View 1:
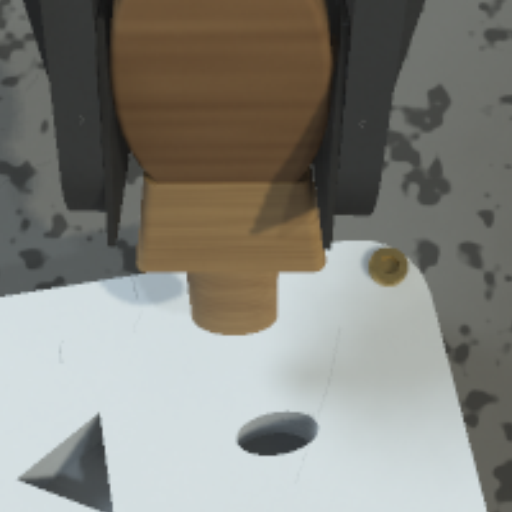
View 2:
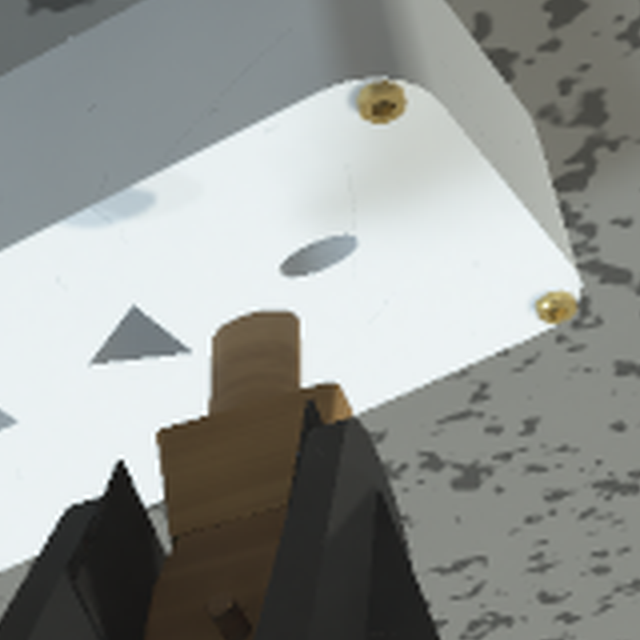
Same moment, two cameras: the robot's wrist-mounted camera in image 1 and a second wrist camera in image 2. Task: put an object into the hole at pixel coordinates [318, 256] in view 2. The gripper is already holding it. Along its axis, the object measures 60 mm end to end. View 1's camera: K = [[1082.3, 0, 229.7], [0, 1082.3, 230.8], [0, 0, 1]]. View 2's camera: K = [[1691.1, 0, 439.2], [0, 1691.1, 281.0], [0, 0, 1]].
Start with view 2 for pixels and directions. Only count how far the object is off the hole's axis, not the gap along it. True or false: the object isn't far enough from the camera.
True
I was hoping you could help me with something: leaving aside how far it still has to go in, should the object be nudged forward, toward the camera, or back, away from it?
back
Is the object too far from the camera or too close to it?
Too close to the camera, by 9.9 mm.
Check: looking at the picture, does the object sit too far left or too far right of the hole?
Too far left
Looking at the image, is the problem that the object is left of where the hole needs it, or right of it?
It's left of it.
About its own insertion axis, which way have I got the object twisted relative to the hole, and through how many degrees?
Clockwise, through 11 degrees.
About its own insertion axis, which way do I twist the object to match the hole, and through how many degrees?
Counterclockwise, through 11 degrees.
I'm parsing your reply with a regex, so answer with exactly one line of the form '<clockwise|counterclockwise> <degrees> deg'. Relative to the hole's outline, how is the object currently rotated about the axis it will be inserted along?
clockwise 11 deg
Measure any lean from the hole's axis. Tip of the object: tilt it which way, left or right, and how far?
6° to the left
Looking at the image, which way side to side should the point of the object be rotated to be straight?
Left
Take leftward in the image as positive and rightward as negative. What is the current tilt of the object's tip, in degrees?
-6°
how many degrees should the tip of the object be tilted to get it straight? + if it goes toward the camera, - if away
+13°
